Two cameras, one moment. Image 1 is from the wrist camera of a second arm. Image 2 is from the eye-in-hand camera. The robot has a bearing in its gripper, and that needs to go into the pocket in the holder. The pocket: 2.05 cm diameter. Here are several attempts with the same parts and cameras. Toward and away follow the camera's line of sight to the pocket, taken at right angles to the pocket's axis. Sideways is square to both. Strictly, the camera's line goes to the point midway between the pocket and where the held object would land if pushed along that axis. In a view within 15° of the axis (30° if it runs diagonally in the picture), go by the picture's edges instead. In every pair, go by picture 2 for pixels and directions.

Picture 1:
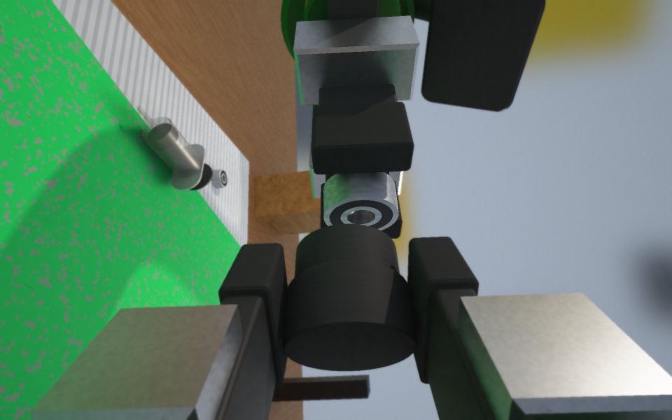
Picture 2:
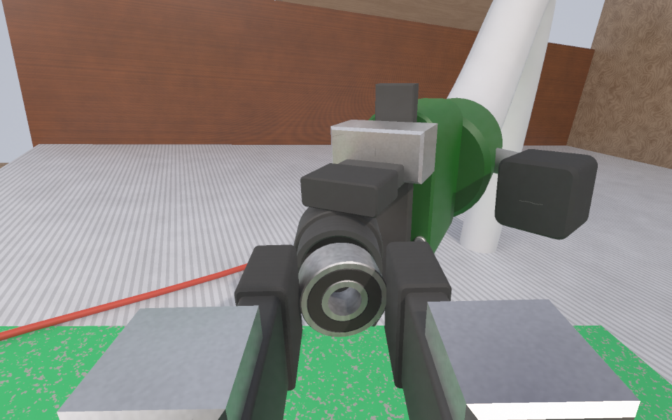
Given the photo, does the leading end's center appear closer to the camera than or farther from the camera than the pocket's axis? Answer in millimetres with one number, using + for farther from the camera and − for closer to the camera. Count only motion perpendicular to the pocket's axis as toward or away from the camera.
-4

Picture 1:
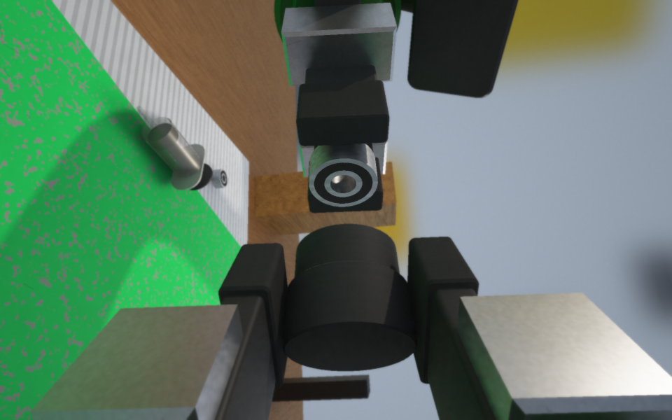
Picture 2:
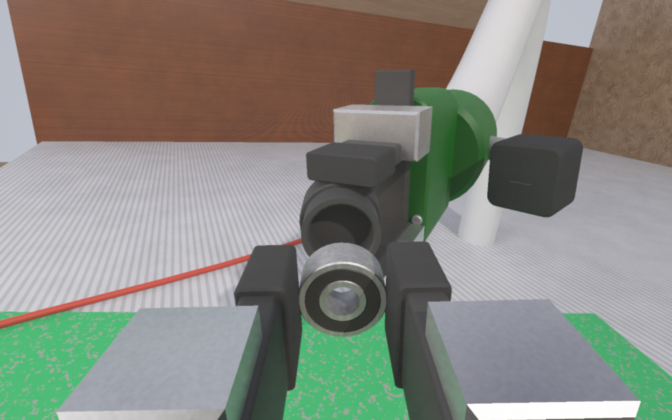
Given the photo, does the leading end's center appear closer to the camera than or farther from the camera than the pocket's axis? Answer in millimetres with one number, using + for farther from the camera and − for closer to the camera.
0

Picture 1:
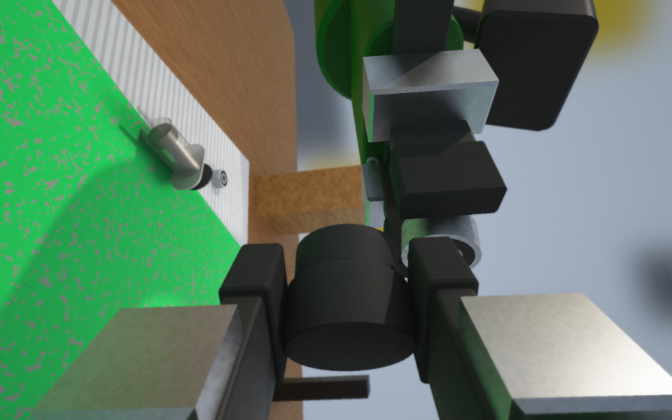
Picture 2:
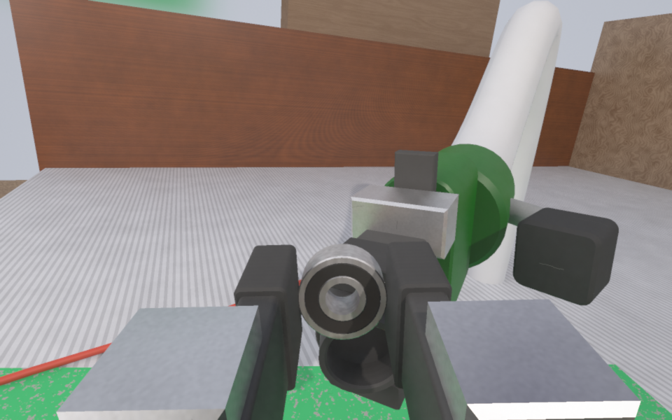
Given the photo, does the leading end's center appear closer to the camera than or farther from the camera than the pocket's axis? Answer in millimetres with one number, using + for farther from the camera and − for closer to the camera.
-25

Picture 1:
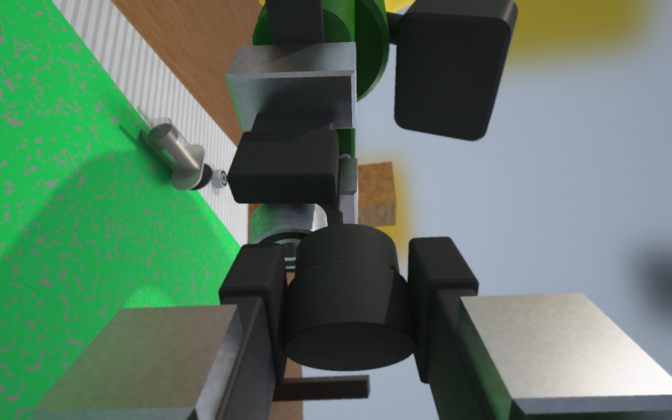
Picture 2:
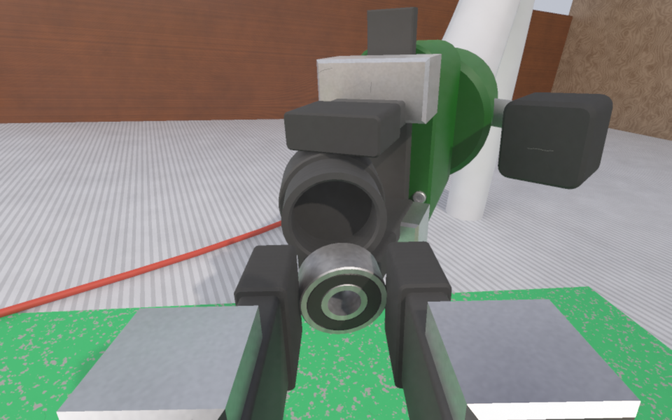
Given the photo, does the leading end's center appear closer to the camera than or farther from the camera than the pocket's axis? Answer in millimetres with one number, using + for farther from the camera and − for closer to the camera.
14

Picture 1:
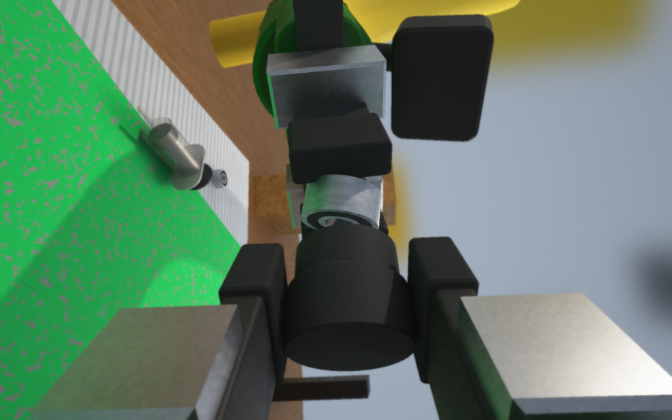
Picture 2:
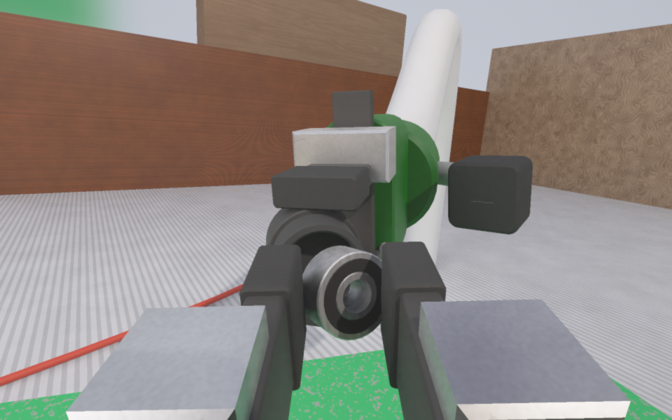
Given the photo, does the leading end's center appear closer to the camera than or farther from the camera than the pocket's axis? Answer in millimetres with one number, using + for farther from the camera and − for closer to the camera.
2
